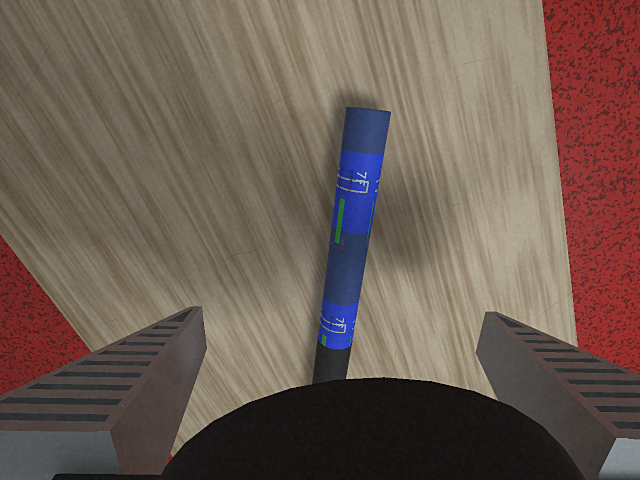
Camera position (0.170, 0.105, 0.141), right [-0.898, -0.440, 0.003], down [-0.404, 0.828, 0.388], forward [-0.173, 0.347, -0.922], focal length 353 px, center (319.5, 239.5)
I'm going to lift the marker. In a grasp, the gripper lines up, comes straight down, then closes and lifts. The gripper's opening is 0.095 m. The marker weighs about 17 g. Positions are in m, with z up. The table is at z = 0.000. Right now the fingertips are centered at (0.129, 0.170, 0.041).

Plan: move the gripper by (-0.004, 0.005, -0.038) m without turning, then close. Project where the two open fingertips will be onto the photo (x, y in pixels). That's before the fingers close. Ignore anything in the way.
(235, 287) and (446, 290)

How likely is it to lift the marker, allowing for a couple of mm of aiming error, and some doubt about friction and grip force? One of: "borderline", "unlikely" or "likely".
likely
